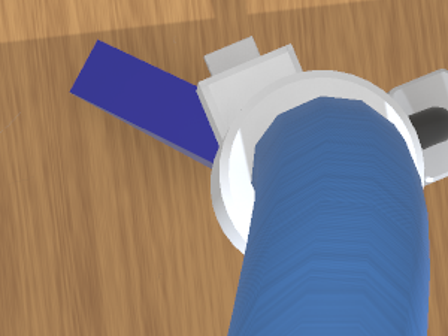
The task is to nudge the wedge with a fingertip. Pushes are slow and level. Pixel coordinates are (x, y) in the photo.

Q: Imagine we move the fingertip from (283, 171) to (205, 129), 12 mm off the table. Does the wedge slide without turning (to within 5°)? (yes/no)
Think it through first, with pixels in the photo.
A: In the photo, it goes mostly left.
The center of mass is at (176, 113).
The push's line passes through the center of mass.
Pushing left, through the center of mass, slides it with almost no turn.
Answer: yes
